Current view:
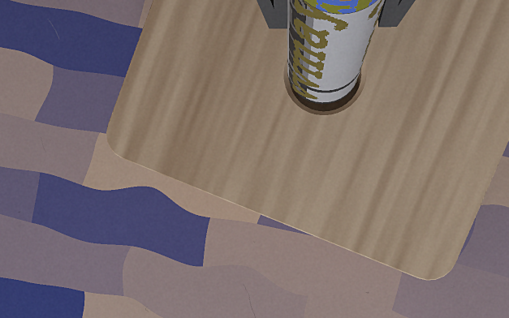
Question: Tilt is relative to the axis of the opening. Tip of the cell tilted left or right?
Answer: Left

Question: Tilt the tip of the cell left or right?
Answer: Right

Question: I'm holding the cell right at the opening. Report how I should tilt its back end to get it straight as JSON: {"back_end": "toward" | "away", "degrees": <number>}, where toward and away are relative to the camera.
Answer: {"back_end": "toward", "degrees": 7}

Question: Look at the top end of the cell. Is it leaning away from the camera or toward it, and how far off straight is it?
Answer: Away from the camera, 7 degrees

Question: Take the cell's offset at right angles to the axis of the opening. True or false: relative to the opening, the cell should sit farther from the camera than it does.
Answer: True

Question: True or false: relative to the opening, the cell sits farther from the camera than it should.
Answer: False

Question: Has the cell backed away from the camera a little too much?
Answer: No
